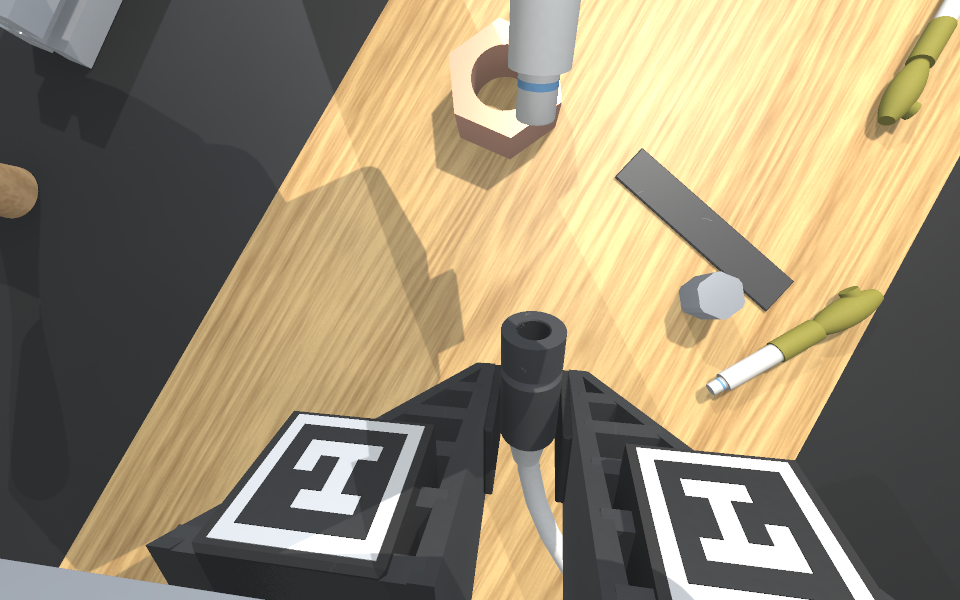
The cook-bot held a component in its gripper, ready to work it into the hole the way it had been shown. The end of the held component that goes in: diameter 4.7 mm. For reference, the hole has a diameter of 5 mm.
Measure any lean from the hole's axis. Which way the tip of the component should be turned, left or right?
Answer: It should be turned to the right.

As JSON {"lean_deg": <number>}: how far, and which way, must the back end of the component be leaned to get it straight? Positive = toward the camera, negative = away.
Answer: {"lean_deg": -11}

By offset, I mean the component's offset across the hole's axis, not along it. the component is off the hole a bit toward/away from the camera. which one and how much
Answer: away, 2 mm

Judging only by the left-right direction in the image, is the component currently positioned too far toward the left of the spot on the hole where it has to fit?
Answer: Yes

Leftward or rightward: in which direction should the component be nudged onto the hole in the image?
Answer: Rightward

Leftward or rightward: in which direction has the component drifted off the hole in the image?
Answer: Leftward
